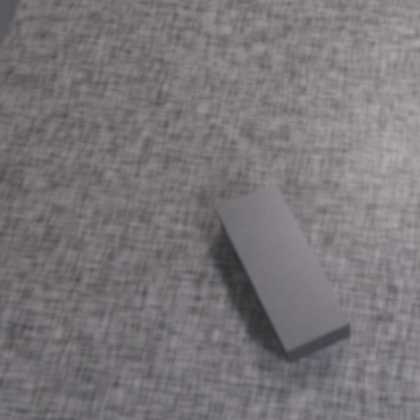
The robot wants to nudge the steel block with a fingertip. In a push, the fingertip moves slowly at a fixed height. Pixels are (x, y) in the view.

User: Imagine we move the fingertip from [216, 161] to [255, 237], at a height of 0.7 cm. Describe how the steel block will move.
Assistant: It slides along with almost no turn.
